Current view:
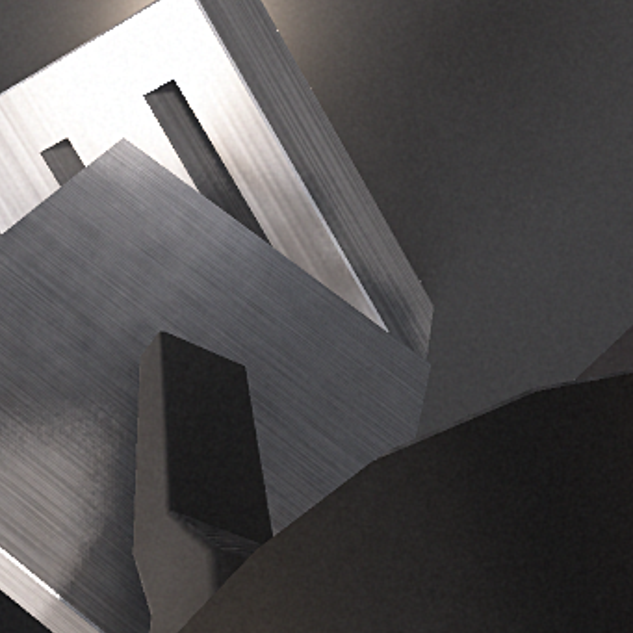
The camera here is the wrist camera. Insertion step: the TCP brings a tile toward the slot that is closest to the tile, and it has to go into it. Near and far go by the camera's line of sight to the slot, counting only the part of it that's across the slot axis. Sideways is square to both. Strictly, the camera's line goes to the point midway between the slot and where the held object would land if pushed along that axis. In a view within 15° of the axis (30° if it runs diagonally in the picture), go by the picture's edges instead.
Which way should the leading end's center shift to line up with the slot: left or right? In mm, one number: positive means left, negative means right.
3.6
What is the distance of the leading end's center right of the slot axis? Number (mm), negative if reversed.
3.6
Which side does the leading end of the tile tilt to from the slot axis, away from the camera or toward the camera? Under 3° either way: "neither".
neither
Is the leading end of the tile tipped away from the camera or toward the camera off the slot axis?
Toward
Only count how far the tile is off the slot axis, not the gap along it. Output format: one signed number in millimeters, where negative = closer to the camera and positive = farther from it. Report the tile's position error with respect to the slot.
-4.8
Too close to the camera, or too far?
Too close.
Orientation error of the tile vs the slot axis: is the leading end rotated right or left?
Right
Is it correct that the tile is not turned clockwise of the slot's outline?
Yes
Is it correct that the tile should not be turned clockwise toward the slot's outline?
No
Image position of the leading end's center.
(266, 257)
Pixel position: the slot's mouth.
(249, 242)
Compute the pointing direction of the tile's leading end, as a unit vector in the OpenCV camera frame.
[0.36, -0.33, 0.87]
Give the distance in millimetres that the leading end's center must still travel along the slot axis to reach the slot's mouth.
10.3 mm
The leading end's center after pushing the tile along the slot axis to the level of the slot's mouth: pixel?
(280, 230)
